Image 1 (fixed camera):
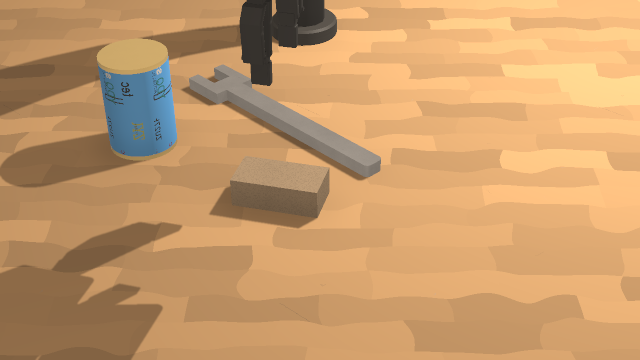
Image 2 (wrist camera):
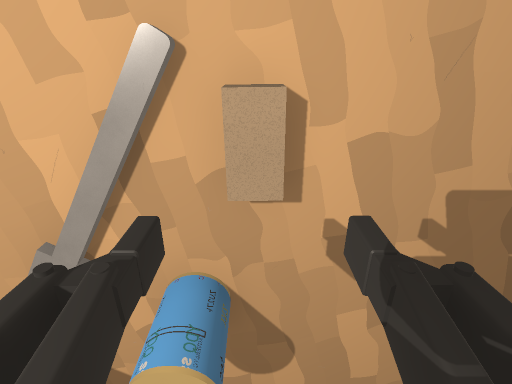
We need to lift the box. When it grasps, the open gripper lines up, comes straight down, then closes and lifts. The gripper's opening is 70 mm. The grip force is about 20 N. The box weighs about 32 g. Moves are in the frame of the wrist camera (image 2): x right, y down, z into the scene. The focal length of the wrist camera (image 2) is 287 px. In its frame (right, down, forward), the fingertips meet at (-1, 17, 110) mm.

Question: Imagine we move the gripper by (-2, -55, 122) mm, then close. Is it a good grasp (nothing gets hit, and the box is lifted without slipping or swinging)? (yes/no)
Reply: yes

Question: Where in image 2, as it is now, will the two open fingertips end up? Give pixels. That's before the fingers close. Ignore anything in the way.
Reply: (209, 145) and (295, 145)

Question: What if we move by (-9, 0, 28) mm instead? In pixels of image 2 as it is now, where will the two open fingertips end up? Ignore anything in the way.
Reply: (163, 227) and (308, 226)

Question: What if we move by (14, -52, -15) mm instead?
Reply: (189, 87) and (400, 87)

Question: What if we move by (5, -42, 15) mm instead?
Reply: (186, 135) and (346, 135)

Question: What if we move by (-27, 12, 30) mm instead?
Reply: (126, 252) and (270, 251)

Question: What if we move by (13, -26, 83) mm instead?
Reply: (222, 178) and (326, 178)

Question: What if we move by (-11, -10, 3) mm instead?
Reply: (137, 209) and (316, 209)

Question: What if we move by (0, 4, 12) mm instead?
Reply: (171, 242) and (337, 241)

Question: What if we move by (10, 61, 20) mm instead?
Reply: (200, 364) and (354, 363)
